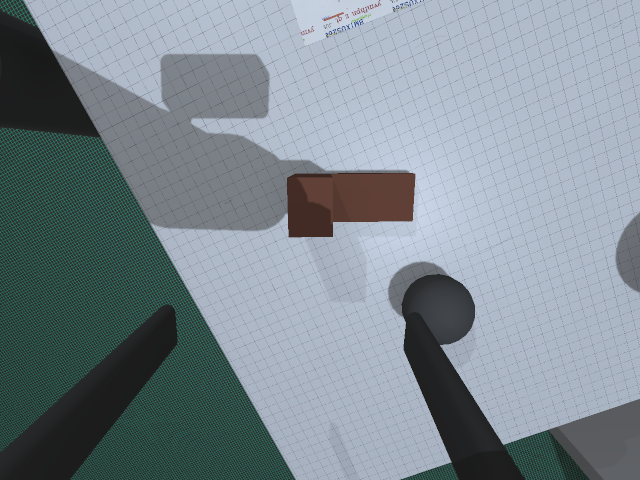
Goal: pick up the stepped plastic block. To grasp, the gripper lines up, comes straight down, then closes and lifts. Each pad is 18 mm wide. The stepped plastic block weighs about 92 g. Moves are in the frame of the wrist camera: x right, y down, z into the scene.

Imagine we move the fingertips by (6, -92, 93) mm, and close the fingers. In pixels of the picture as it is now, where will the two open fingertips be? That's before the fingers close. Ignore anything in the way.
(248, 148) and (377, 152)

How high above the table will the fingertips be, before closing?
42 mm

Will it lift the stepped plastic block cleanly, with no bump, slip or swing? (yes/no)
no

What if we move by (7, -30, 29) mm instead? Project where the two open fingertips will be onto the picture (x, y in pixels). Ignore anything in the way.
(220, 244) and (404, 250)

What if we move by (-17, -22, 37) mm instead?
(176, 260) and (349, 265)
